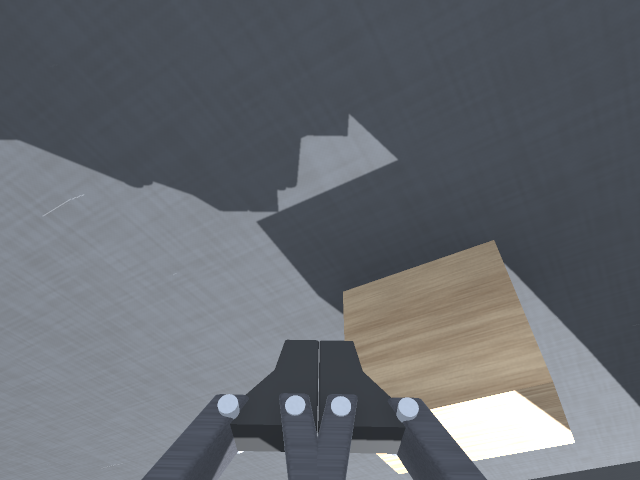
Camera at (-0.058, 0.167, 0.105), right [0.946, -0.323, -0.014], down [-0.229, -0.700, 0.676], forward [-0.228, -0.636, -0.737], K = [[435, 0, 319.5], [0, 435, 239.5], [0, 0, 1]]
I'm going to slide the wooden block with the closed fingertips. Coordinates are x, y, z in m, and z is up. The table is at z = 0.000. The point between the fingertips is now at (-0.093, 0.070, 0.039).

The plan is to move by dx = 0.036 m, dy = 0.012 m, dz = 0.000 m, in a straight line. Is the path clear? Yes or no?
Yes

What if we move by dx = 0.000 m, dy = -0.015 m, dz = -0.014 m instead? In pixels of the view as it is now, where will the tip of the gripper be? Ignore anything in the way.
(334, 342)

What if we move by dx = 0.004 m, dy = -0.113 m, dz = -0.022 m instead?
(405, 441)
